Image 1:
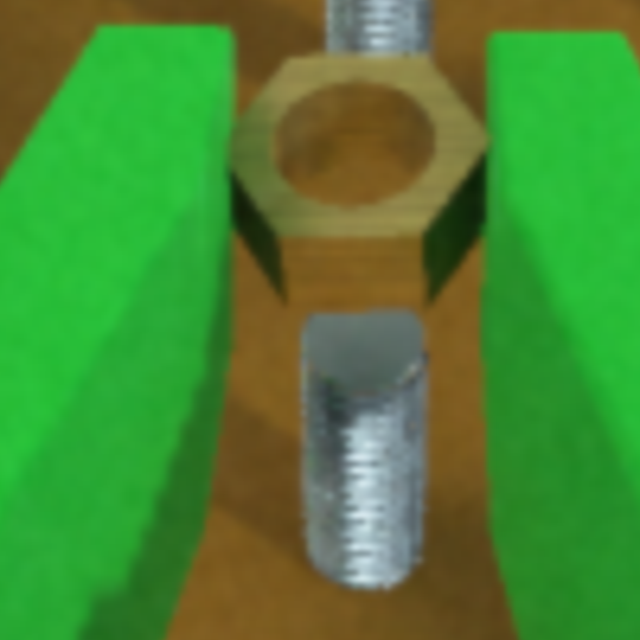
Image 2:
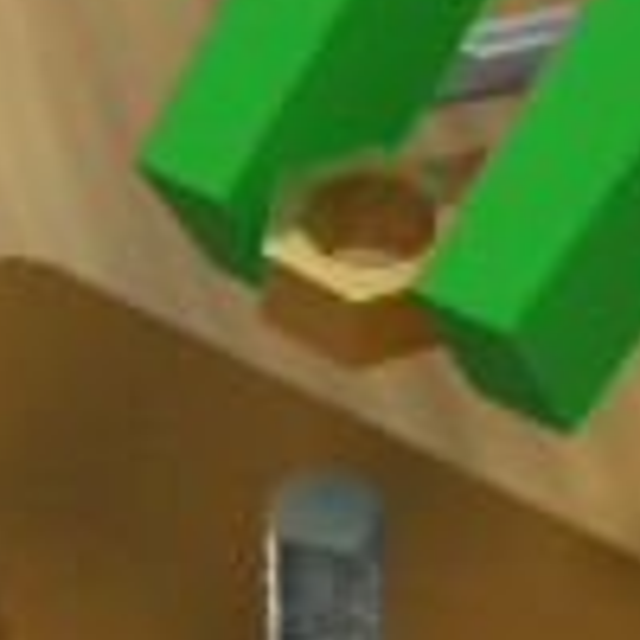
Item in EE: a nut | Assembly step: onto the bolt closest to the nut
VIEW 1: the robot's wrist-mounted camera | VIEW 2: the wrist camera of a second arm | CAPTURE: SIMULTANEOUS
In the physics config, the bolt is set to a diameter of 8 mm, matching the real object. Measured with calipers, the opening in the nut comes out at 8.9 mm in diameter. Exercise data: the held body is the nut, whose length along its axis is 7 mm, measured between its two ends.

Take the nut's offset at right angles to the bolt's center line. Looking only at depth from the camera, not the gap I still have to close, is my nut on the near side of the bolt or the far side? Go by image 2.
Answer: It's on the far side.
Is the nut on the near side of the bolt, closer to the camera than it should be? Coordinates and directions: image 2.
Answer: No
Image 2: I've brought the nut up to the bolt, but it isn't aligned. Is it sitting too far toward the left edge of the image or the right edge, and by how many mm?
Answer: The right edge, 2 mm
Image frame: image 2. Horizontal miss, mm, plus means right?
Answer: 2 mm
